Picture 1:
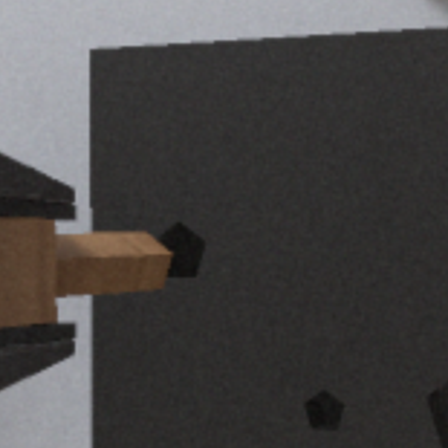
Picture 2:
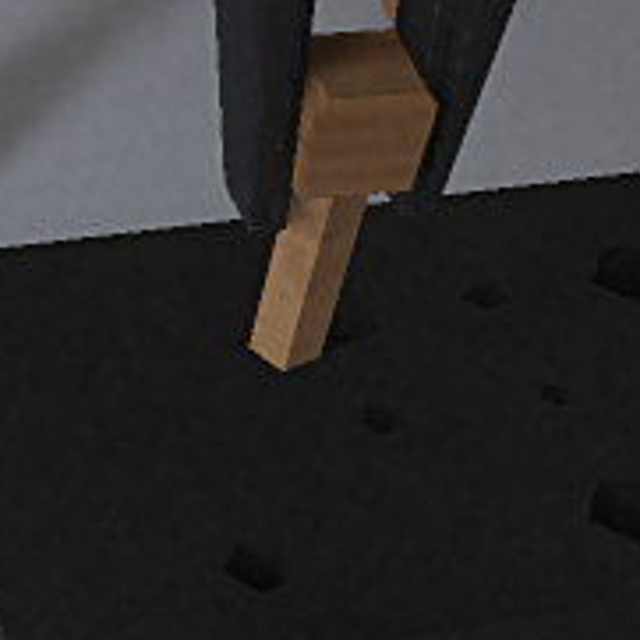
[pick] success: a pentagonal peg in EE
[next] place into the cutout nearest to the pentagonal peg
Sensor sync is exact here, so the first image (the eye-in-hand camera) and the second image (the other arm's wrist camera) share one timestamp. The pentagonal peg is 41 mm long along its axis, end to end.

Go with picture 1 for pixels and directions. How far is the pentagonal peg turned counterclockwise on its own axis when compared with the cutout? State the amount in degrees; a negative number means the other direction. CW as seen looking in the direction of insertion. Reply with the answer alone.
-0.4

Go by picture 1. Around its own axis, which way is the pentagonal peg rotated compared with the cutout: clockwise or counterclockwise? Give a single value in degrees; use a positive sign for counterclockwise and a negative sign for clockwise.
-0.4

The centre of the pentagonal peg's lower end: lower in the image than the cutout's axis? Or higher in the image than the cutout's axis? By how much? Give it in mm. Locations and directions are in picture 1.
Lower, 2 mm

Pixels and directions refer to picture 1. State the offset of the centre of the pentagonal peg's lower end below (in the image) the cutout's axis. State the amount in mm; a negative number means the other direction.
2

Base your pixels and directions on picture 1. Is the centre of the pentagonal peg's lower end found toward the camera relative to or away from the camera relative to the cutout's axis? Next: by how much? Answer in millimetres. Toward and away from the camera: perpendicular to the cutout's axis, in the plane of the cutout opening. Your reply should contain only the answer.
Toward, 7 mm

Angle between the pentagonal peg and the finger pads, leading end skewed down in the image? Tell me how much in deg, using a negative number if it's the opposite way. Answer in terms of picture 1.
-1.9

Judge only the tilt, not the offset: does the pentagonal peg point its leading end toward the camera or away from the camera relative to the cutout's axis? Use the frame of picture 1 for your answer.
Toward

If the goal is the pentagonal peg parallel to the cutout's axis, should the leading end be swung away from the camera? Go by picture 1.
Yes

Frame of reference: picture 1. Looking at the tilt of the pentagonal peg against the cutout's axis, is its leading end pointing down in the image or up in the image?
Up

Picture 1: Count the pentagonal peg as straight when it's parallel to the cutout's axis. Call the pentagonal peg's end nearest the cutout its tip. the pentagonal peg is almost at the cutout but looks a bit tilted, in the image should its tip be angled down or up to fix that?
its tip should be angled down.
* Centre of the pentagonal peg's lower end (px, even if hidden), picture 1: [149, 263]
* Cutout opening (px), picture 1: [178, 252]
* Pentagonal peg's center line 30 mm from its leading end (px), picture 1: [11, 270]
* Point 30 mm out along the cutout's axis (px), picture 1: [99, 249]
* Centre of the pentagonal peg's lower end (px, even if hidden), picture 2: [283, 346]
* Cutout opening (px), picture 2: [261, 565]
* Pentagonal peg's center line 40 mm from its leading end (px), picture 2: [360, 72]
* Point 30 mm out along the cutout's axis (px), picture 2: [287, 375]
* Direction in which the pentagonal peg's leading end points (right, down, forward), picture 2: [-0.06, 0.61, 0.79]
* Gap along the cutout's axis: 29 mm
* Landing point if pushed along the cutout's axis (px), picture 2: [259, 526]
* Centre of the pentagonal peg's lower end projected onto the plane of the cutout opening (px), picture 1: [219, 264]
